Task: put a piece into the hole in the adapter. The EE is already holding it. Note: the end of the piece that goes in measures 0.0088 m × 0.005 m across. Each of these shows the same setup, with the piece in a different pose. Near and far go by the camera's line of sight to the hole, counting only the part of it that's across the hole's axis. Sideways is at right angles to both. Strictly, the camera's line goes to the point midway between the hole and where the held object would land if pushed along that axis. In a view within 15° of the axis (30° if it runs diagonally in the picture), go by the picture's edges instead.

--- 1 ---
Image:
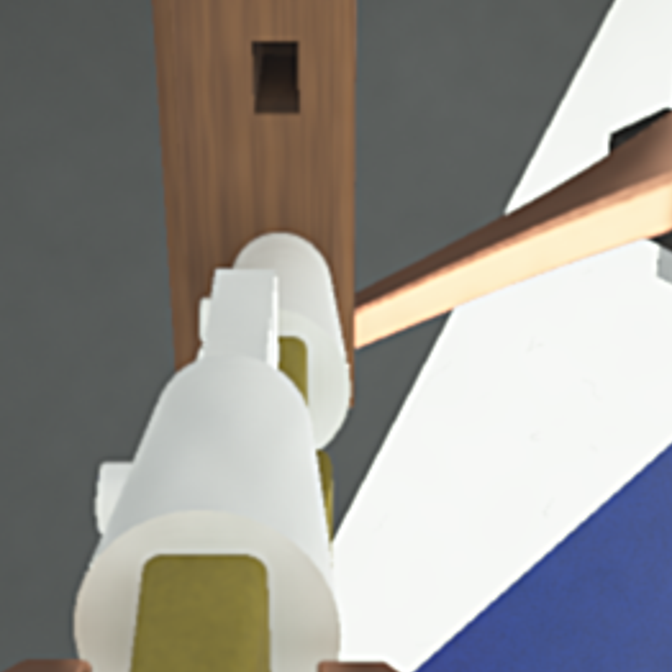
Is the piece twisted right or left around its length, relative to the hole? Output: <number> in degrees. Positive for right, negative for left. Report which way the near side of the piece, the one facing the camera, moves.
0
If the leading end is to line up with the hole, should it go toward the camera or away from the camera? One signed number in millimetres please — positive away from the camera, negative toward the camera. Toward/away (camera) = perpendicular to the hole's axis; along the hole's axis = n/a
0.0
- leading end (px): (247, 311)
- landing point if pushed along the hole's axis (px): (276, 78)
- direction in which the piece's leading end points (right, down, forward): [-0.01, -0.47, 0.88]

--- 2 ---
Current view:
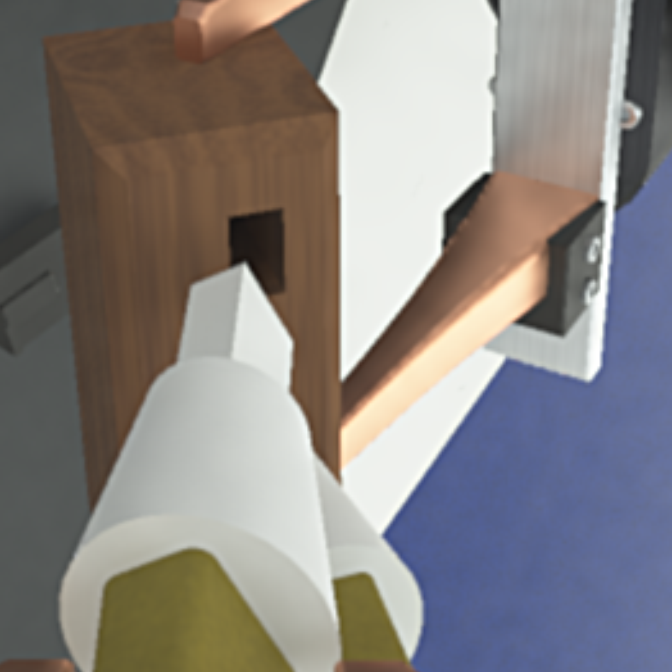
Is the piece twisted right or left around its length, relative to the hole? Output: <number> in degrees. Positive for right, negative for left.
-26
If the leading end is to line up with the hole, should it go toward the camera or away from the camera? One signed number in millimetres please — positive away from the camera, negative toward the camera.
+1.6
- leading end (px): (242, 311)
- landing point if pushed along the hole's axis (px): (216, 261)
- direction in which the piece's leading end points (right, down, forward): [-0.01, -0.47, 0.88]

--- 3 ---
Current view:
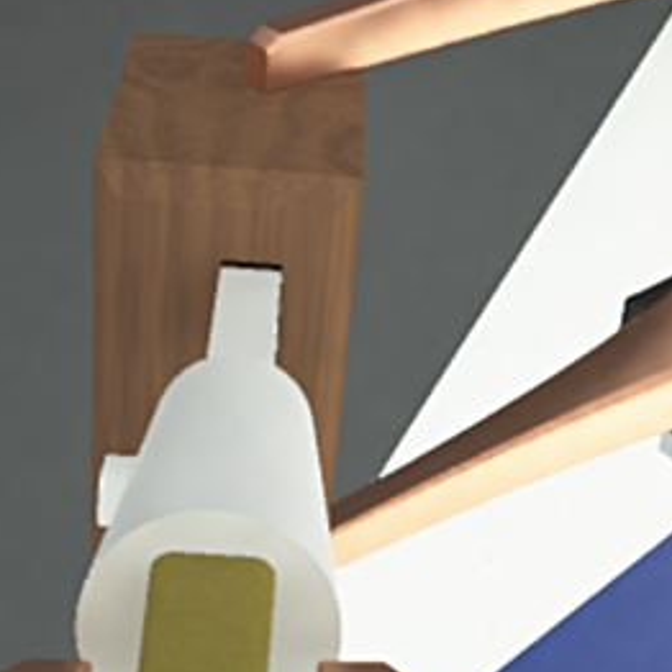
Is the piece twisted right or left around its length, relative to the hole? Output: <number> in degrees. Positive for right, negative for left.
0
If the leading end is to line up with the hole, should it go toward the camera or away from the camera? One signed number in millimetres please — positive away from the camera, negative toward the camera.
0.0
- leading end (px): (248, 311)
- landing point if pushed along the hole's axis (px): (249, 307)
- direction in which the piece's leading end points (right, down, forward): [-0.01, -0.47, 0.88]
